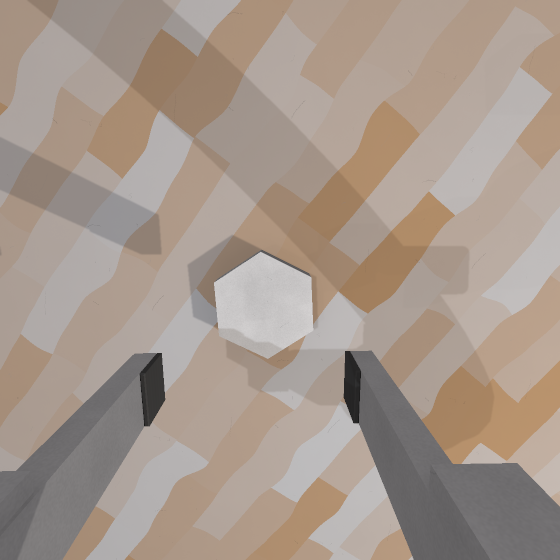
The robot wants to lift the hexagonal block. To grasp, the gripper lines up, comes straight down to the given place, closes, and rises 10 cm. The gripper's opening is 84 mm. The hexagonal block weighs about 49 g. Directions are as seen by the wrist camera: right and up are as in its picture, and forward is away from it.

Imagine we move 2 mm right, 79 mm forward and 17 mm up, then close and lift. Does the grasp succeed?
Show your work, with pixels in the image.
Open fingertips: (206, 319) and (326, 318)
Their height above the table: 7 mm
Way in: clear.
The fingers overlap it by 8 mm from their tips.
Width at the pads: 64 mm
Once gripped, the pads press on it head-on.
Weight: about 49 g
Center of mass: (264, 304), 11 mm horizontally from the middle of where it's gripped
The pads can hold that.
Answer: Yes.

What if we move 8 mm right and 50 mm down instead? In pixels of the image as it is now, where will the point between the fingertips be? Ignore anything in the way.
(270, 482)

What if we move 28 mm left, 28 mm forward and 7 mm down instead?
(206, 372)

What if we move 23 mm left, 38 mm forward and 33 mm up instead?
(220, 300)

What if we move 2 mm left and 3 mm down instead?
(249, 382)

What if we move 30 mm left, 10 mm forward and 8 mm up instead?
(195, 354)

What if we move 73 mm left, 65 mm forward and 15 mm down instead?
(151, 370)

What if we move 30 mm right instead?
(319, 375)
